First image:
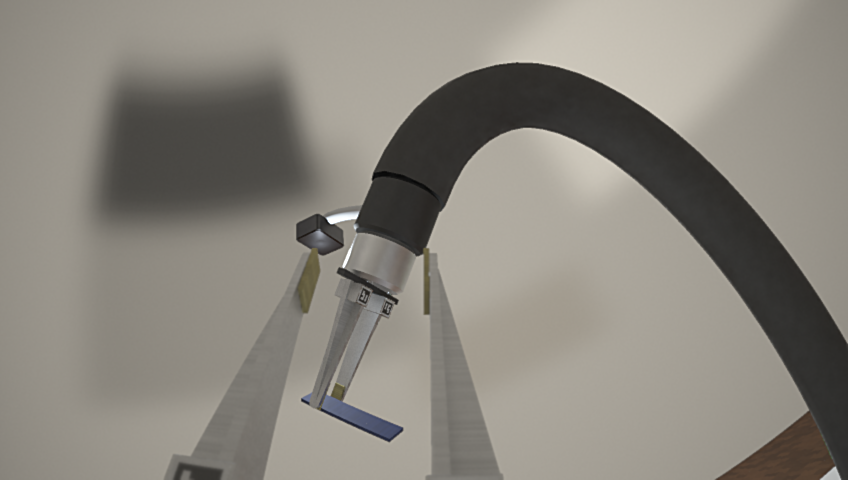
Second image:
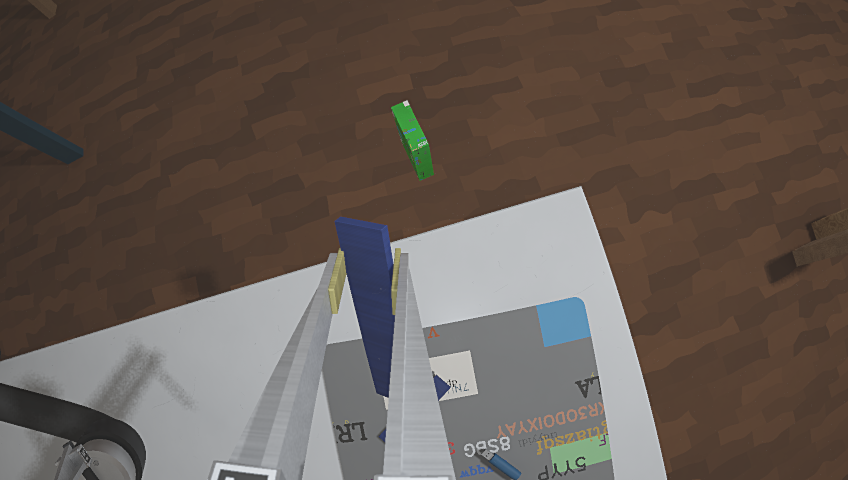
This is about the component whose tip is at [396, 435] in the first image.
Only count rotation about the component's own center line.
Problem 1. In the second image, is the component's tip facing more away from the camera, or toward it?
Away

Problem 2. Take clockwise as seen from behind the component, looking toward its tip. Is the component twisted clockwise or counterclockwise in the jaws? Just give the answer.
Clockwise

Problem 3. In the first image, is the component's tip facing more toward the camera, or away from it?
Toward

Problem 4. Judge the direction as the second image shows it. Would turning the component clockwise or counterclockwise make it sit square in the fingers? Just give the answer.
Counterclockwise
